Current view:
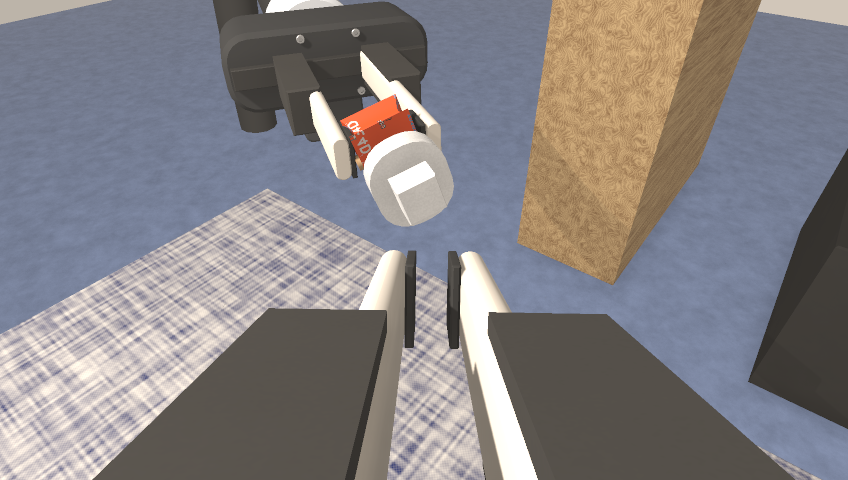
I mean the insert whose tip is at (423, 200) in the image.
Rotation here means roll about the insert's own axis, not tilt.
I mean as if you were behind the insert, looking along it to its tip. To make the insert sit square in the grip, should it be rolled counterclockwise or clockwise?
Counterclockwise

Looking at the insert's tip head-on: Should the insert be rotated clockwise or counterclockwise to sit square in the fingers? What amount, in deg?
18° clockwise
